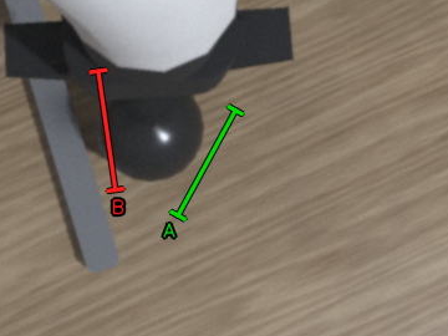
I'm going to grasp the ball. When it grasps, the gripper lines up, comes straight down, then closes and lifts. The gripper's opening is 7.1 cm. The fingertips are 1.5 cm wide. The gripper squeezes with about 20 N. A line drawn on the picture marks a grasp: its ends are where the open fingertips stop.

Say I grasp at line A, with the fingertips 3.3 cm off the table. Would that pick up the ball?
No.
